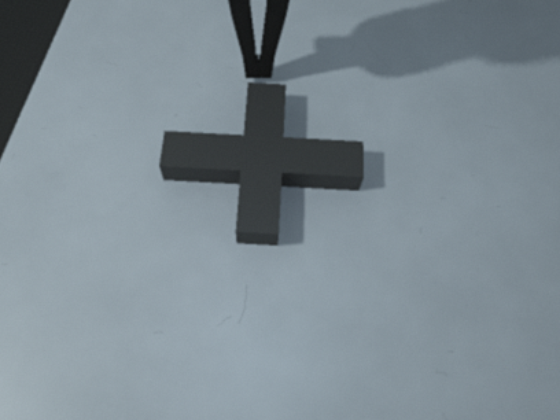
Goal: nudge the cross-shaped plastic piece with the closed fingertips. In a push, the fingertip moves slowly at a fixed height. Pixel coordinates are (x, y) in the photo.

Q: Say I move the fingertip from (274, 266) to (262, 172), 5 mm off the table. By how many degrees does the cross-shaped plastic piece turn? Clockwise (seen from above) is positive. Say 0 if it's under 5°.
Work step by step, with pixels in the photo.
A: In the photo, it goes mostly up.
The center of mass is at (262, 161).
The push's line passes through the center of mass.
Pushing up, through the center of mass, slides it with almost no turn.
Answer: 0
